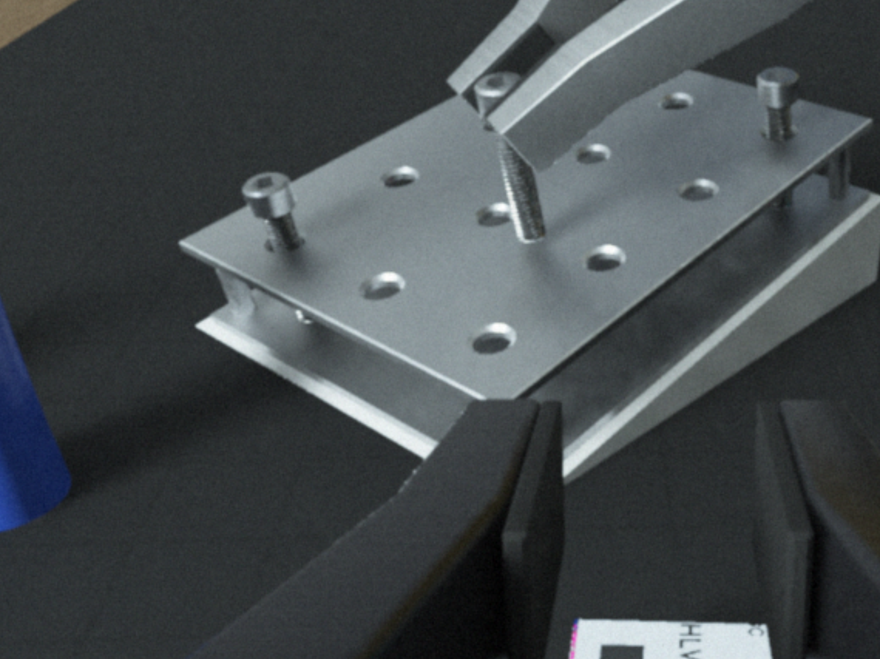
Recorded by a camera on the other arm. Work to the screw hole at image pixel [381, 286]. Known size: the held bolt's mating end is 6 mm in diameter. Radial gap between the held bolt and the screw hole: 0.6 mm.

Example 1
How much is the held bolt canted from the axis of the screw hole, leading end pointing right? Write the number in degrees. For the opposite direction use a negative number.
+1

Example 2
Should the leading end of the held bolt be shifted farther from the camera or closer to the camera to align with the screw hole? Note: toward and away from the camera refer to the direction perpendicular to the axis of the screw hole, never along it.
Closer

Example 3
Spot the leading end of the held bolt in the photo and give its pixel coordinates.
(531, 235)

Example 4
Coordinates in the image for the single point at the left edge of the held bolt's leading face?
(517, 238)

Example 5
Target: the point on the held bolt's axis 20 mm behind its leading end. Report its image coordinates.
(513, 147)

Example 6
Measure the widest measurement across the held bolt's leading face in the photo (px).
29

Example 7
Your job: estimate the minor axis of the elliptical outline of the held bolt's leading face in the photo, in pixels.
15

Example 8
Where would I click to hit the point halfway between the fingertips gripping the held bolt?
(492, 126)

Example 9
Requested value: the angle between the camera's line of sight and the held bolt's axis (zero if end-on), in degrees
59

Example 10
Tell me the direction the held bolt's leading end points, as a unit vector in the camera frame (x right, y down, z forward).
[0.08, 0.77, 0.63]

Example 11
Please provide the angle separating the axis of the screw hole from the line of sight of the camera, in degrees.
58

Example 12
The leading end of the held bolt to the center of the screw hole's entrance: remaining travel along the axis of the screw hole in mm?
1.9 mm

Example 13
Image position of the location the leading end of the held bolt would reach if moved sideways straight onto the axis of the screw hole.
(379, 278)

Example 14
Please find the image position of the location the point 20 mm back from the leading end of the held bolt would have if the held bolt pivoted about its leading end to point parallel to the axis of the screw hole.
(514, 146)

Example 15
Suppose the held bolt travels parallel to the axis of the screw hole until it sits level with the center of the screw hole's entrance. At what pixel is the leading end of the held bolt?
(533, 242)
